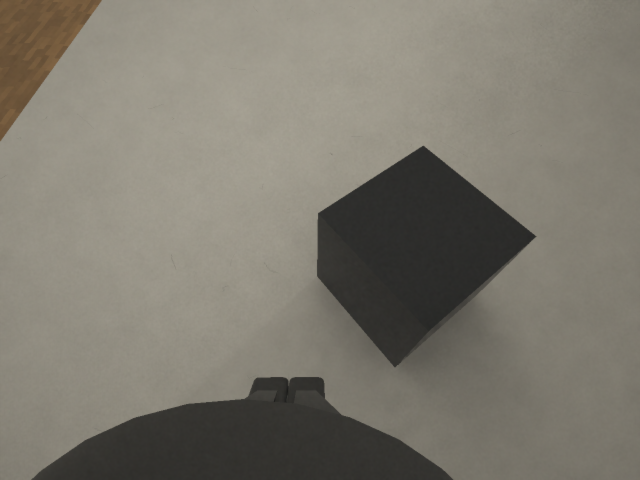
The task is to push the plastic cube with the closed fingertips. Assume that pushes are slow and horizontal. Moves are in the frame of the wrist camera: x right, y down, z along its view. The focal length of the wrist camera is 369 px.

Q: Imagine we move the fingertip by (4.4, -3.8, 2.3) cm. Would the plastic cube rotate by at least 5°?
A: Yes

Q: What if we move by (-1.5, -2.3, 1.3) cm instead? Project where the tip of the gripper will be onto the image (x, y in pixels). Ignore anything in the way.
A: (246, 308)

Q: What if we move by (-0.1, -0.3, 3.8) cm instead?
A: (295, 346)
